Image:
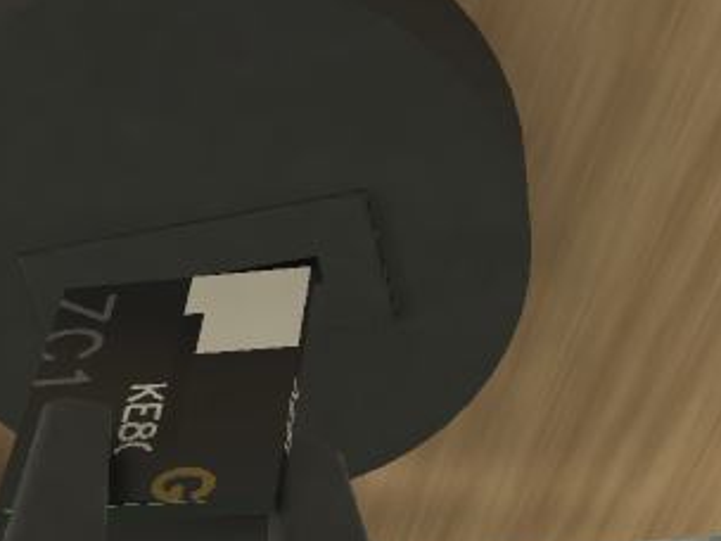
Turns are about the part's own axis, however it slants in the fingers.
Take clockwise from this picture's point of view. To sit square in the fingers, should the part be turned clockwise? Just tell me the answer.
Yes
